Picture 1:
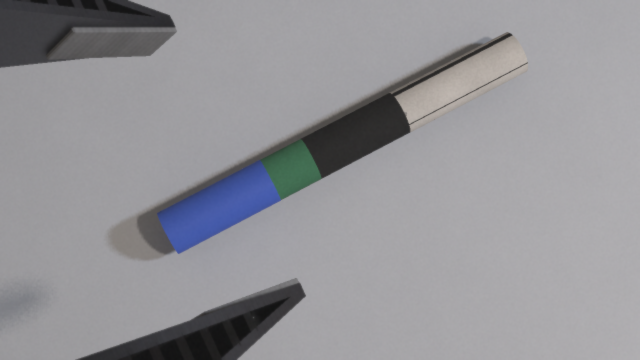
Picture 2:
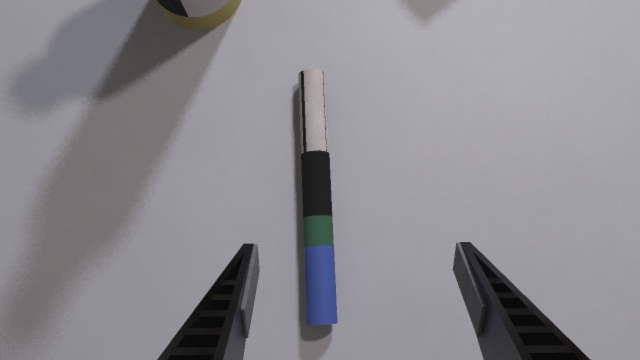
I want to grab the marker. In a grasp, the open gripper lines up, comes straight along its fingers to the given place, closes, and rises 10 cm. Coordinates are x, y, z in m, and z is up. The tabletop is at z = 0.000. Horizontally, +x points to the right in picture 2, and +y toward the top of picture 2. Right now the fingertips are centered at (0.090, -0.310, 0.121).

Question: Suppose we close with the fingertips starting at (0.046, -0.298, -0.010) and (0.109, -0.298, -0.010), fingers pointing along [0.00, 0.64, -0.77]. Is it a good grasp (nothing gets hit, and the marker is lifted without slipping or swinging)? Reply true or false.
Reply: false
